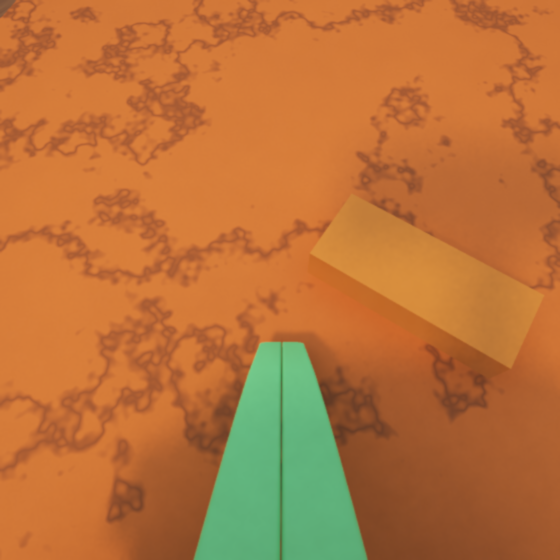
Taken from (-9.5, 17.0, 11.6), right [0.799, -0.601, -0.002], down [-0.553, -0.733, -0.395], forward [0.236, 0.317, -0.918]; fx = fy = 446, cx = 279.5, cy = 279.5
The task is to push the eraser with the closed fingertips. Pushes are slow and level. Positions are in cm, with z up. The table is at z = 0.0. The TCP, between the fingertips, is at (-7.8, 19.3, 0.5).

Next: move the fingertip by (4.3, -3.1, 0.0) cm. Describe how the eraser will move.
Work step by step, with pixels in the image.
The push goes from (281, 348) to (492, 345).
In the image, it goes mostly right.
The center of mass is at (417, 282).
The push's line passes below the center of mass.
Pushing right, below the center of mass, turns it counterclockwise.
Answer: It slides, and turns counterclockwise by about 15° (seen from above).

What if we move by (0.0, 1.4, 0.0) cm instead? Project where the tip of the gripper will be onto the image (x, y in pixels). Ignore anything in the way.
(250, 307)

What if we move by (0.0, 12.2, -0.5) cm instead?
(71, 78)

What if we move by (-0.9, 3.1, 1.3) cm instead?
(175, 256)

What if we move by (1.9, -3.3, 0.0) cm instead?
(430, 410)

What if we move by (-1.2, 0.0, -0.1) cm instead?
(244, 377)

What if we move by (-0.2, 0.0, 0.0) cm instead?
(274, 354)
